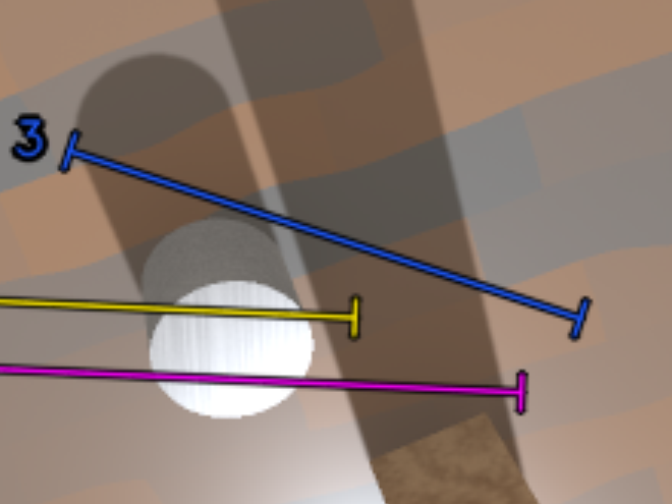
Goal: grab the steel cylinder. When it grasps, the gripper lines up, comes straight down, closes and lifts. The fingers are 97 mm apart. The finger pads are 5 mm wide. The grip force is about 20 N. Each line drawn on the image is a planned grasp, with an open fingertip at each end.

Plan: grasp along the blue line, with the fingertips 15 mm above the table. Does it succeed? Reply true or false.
false
